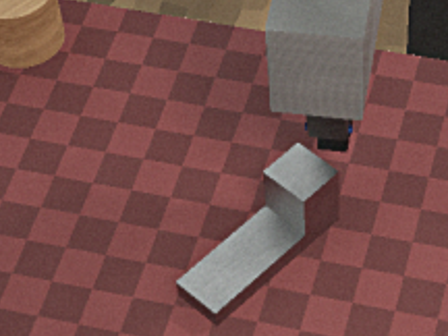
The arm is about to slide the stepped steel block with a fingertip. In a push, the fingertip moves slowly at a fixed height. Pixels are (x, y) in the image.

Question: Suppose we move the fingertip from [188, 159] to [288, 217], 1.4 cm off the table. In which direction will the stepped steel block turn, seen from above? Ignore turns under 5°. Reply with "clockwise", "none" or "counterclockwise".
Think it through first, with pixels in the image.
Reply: In the image, it goes mostly right.
The center of mass is at [276, 225].
The push's line passes above the center of mass.
Pushing right, above the center of mass, turns it clockwise.
Answer: clockwise
